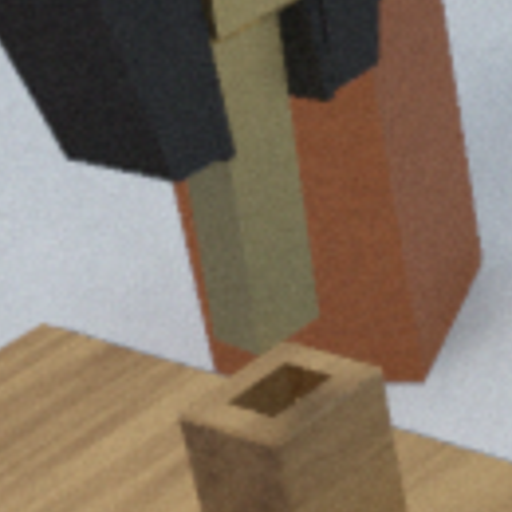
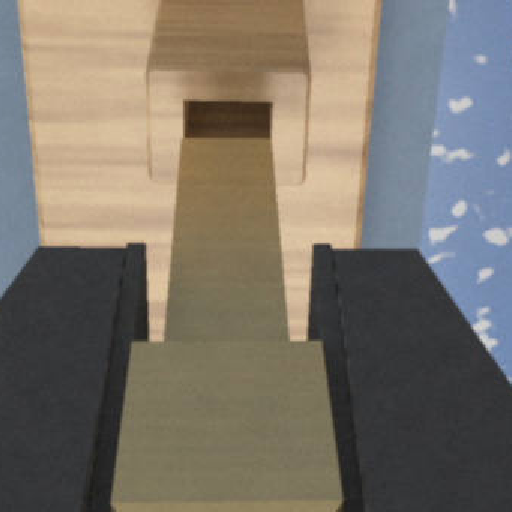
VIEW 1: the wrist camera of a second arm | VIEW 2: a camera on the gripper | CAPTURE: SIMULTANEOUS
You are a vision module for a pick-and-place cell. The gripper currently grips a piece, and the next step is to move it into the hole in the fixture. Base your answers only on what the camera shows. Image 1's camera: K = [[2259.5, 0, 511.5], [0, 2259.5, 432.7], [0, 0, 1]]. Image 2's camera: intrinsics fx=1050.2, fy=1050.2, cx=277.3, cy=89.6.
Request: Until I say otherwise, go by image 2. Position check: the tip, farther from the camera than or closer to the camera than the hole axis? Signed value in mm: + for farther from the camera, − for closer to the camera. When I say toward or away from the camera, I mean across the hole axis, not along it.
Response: 0.0

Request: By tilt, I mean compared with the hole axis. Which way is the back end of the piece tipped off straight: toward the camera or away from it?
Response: The back end is tipped toward the camera.

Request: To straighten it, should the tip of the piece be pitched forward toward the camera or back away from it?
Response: The tip should be pitched forward toward the camera.

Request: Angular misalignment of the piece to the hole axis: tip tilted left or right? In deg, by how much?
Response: 1 degree left

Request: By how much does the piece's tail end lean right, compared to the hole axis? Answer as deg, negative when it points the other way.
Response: 1

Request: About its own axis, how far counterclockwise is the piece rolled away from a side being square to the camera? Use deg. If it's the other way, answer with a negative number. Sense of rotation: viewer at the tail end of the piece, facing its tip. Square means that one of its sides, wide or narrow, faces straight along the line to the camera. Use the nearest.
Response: -1
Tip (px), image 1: (267, 327)
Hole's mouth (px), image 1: (279, 389)
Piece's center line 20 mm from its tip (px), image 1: (236, 134)
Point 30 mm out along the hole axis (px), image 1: (217, 93)
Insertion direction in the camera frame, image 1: [0.13, 0.85, 0.51]
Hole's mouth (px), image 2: (227, 129)
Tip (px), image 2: (226, 167)
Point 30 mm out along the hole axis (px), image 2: (219, 349)
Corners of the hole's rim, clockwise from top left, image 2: (182, 99), (273, 101), (271, 157), (183, 156)
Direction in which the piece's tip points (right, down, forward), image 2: [-0.05, -0.40, 0.91]
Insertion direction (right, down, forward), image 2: [-0.02, -0.48, 0.87]
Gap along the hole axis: 6.7 mm
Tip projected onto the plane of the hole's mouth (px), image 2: (227, 128)
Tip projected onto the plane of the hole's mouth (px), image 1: (280, 389)
